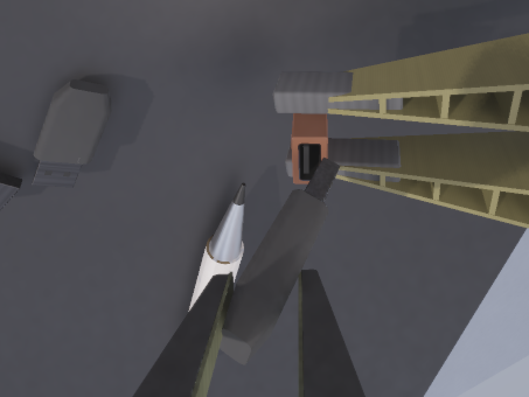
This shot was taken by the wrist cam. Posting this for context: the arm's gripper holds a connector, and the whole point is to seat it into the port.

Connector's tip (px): [326, 175]
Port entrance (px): [309, 162]
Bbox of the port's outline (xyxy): [299, 144, 320, 179]
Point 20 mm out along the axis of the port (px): [307, 236]
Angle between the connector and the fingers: 41 deg
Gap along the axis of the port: 3.2 mm
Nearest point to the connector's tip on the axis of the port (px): [309, 172]
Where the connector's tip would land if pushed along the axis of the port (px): [325, 165]
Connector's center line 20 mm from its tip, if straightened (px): [328, 254]
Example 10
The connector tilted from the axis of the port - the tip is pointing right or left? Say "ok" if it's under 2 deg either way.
Right
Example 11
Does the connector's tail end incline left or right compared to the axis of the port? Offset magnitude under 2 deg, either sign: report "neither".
Left
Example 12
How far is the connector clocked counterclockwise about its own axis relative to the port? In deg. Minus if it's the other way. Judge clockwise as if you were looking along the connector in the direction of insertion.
-14
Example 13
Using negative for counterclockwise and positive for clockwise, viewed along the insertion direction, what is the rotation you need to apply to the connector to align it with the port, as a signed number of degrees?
-14°
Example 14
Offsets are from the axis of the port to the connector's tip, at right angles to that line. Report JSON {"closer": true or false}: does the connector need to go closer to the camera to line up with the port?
{"closer": true}
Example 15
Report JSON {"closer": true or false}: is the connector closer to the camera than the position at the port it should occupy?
{"closer": false}
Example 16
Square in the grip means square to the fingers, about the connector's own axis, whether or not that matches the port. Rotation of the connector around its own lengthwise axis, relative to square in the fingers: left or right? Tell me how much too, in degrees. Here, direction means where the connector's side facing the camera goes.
14 deg right
